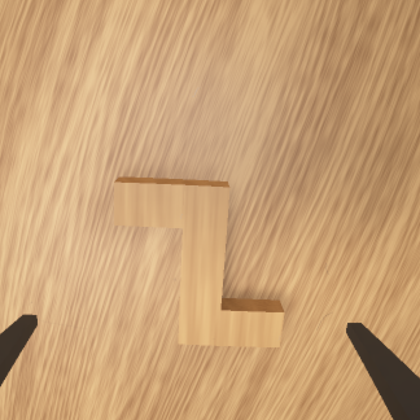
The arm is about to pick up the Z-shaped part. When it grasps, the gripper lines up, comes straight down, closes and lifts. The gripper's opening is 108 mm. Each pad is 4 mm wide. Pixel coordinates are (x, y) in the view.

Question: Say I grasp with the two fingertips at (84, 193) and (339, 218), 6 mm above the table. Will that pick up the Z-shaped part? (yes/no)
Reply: yes
